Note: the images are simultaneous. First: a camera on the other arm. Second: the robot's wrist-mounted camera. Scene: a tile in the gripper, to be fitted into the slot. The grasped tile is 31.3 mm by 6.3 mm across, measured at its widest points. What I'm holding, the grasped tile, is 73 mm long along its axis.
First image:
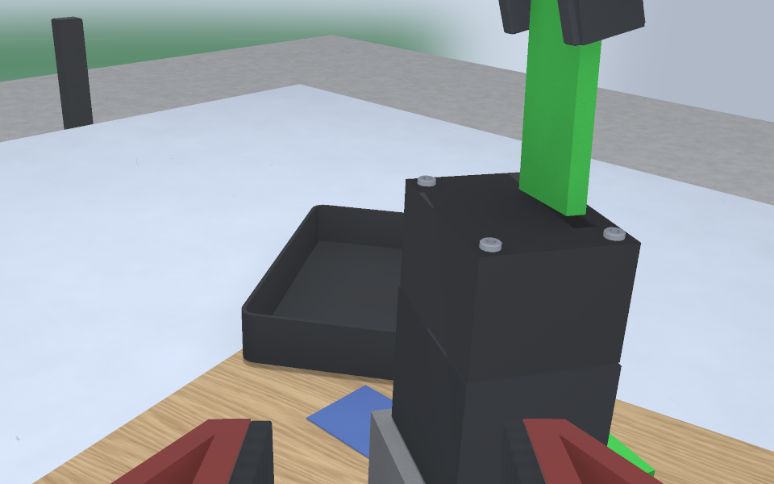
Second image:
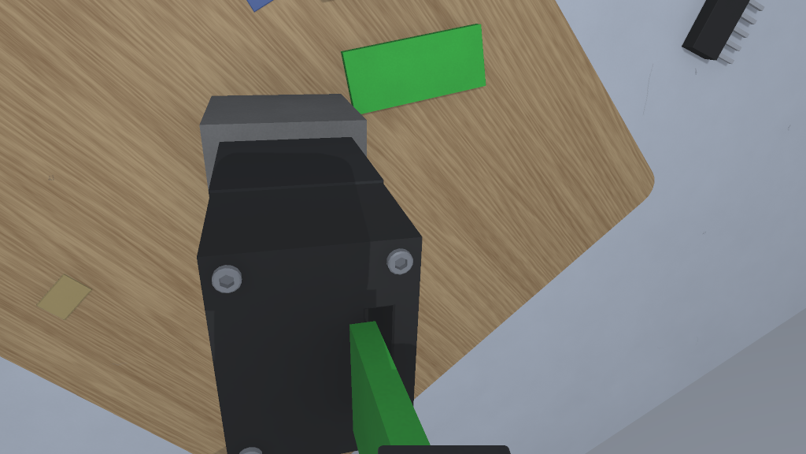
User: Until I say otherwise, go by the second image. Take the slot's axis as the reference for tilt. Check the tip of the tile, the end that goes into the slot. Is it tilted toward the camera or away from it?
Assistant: Away from it
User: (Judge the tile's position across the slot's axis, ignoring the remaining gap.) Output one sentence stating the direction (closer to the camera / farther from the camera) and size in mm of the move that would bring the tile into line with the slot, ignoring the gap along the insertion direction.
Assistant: Move it 0.7 mm closer to the camera.
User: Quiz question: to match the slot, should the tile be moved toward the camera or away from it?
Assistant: Toward it
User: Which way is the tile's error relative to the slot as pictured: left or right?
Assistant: Left
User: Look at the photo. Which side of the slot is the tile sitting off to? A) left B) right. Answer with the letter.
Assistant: A
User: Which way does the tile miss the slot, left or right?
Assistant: left
